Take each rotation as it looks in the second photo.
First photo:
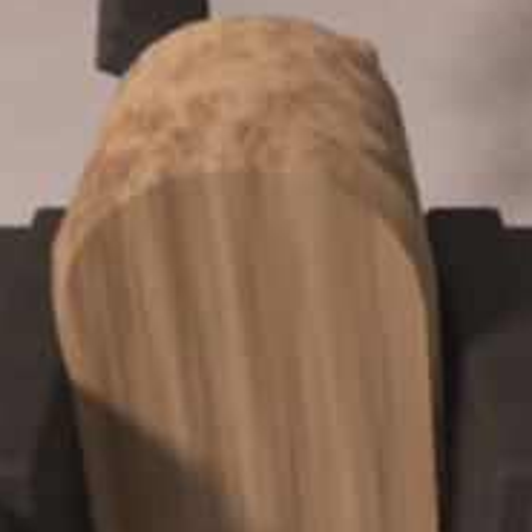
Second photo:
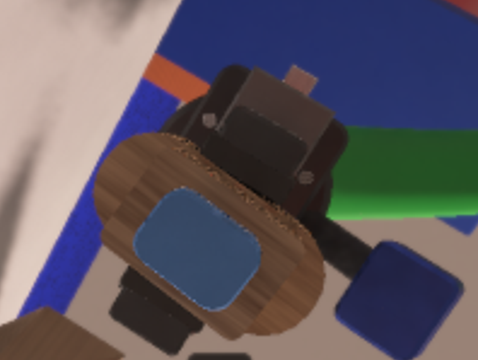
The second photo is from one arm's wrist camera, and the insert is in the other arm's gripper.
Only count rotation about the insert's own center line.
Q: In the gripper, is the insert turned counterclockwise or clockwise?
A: Clockwise
